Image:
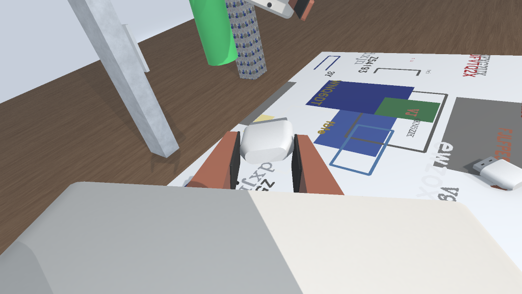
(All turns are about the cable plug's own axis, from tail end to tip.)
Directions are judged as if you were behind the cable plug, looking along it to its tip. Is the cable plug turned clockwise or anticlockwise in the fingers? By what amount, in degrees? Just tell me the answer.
13° anticlockwise
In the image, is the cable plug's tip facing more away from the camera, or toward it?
Away
